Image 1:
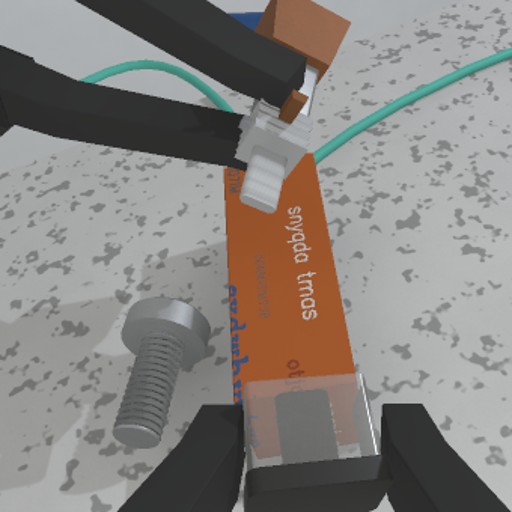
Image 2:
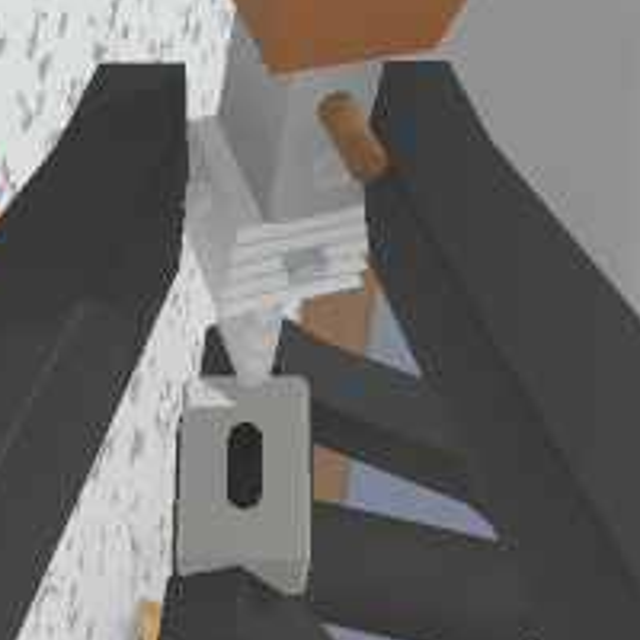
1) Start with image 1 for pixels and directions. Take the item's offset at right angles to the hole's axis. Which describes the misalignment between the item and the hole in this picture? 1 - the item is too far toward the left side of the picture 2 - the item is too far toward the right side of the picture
1

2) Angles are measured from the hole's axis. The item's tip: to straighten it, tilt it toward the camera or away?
Toward, by 5°.

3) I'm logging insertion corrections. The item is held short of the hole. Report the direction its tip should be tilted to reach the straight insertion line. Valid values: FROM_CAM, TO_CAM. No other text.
TO_CAM

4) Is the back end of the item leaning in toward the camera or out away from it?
toward

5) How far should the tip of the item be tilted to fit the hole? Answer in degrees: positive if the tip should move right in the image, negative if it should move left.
+18°

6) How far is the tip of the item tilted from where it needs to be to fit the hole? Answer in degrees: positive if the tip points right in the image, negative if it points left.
-18°
